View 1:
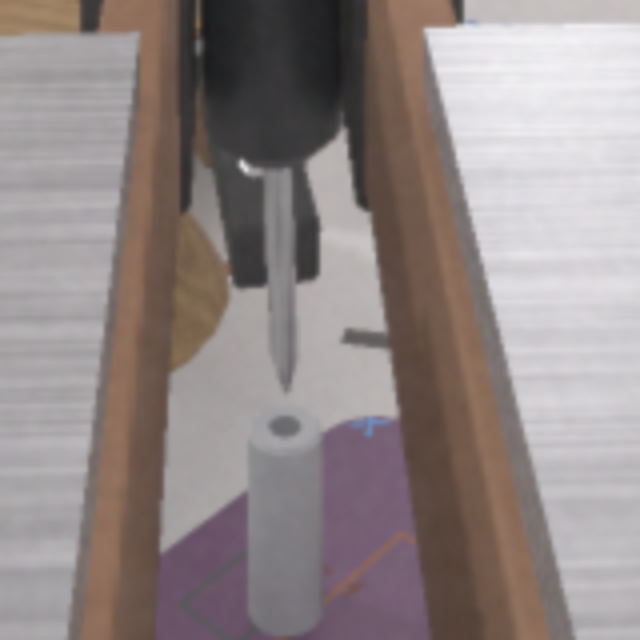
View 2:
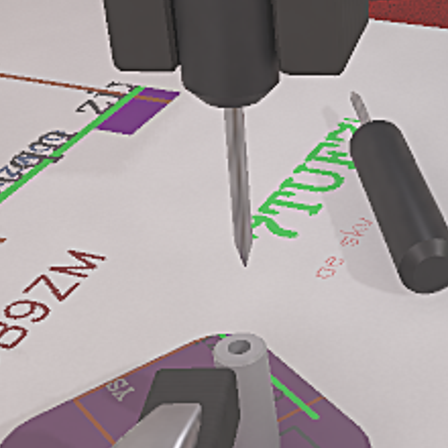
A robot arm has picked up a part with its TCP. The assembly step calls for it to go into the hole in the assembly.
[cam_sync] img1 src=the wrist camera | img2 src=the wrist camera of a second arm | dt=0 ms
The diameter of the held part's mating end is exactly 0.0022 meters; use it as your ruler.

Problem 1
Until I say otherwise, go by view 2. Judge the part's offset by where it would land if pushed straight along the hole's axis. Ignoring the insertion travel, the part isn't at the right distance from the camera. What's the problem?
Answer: It's too far from the camera.
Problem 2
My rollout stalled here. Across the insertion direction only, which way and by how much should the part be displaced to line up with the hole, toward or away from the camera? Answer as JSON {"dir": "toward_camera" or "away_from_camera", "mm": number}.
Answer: {"dir": "toward_camera", "mm": 6.3}
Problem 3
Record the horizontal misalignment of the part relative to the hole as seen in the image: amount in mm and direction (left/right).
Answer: 2.2 mm right
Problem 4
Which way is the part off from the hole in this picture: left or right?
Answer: right
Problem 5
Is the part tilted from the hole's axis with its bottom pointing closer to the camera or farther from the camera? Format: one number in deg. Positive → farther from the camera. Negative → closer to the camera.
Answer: -4
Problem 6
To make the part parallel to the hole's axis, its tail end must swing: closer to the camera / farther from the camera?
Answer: Closer
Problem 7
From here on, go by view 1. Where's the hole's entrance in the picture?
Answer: (285, 426)
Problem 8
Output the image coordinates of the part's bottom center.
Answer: (286, 393)
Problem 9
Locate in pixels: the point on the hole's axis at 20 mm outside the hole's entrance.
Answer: (284, 201)
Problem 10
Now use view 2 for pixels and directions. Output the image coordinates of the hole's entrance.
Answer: (239, 347)
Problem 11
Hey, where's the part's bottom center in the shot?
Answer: (245, 265)
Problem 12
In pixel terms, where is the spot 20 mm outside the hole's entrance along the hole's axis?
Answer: (216, 206)
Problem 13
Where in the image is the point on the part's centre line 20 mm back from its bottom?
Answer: (233, 112)
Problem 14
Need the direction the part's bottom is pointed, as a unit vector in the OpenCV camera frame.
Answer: [-0.01, 0.86, 0.51]
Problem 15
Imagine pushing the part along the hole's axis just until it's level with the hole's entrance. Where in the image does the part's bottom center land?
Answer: (252, 314)
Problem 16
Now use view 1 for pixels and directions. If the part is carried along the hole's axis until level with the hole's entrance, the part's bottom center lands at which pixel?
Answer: (286, 480)
